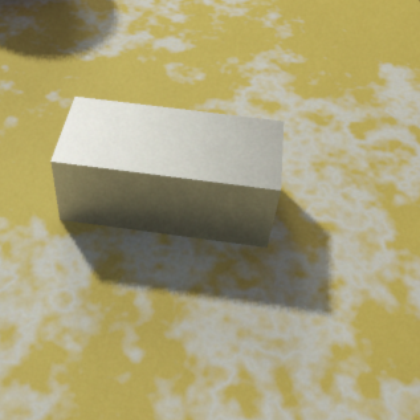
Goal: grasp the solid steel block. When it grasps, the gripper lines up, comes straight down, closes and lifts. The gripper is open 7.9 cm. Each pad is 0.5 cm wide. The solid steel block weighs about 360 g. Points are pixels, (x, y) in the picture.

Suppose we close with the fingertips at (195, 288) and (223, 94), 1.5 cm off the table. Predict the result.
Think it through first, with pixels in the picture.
Way in: clear.
The fingers overlap it by 1.0 cm from their tips.
Width at the pads: 2.7 cm
Once gripped, the pads press on it head-on.
Weight: about 360 g
Center of mass: (170, 171), 1.3 cm horizontally from the middle of where it's gripped
The pads can hold that.
Answer: It's held firmly, and lifts cleanly.
